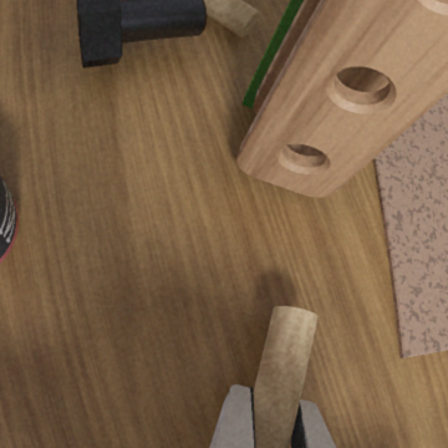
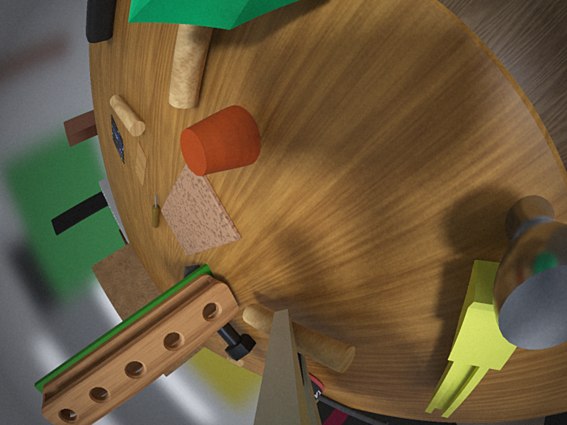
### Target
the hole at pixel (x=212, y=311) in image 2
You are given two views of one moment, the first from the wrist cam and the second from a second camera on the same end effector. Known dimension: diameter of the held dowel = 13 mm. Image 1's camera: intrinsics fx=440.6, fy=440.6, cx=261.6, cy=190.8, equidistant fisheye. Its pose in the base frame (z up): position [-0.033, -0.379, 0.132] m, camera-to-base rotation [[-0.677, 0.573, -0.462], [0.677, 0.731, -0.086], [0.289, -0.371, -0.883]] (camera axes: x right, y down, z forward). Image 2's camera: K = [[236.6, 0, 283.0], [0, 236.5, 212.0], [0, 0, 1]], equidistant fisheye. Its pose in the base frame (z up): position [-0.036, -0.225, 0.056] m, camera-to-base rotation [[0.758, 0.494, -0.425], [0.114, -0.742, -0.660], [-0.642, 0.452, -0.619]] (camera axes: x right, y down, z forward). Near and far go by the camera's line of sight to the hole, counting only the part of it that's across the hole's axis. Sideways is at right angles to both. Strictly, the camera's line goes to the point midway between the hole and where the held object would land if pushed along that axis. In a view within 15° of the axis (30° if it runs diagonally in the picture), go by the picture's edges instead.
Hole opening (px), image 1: [303, 159]
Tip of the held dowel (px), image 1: [295, 312]
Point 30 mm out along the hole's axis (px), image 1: [282, 253]
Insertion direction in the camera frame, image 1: [0.22, -0.87, 0.44]
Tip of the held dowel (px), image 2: [251, 313]
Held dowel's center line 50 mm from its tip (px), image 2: [319, 347]
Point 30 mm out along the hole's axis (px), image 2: [234, 328]
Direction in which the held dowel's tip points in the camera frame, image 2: [-0.71, -0.04, 0.71]
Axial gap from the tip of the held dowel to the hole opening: 42.2 mm
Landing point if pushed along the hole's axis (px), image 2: [216, 292]
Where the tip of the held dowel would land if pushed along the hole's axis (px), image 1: [321, 185]

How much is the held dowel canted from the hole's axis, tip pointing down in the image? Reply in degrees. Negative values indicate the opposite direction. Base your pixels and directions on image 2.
0
